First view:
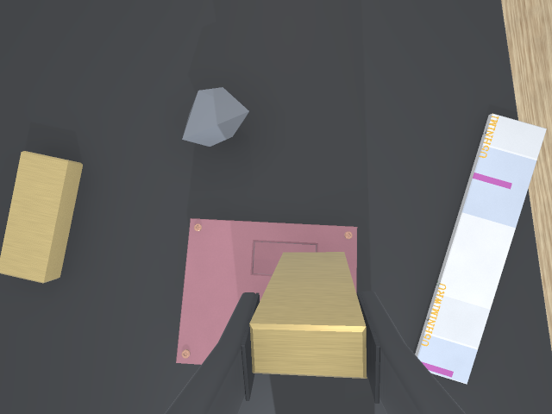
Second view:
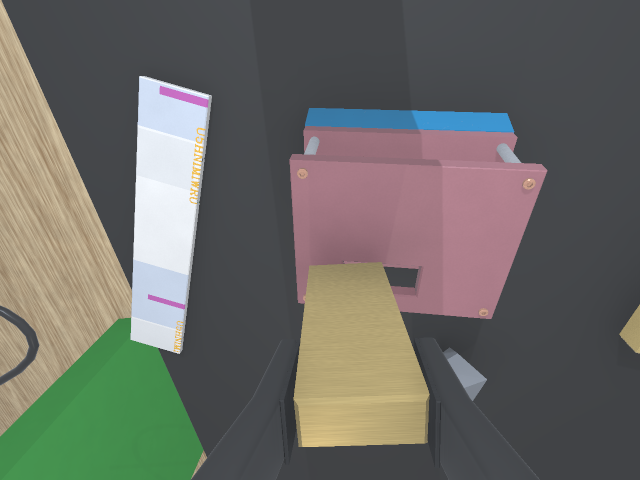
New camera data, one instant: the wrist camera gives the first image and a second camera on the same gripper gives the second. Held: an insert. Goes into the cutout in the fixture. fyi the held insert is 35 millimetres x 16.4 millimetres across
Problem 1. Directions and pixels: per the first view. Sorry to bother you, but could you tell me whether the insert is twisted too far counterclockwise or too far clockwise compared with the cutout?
Counterclockwise

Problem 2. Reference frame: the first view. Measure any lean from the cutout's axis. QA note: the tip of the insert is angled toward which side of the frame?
Right

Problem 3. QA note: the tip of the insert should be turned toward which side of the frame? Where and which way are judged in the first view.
Left

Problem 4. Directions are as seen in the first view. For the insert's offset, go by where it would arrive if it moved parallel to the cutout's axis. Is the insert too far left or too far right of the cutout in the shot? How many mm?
Right, 16.9 mm

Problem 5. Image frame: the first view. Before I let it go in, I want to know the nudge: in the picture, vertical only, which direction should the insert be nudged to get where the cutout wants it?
Up

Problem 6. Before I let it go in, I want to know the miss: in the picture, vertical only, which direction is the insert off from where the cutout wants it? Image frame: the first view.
Down

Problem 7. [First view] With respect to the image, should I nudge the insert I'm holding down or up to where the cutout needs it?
up

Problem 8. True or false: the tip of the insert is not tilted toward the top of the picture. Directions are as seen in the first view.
False
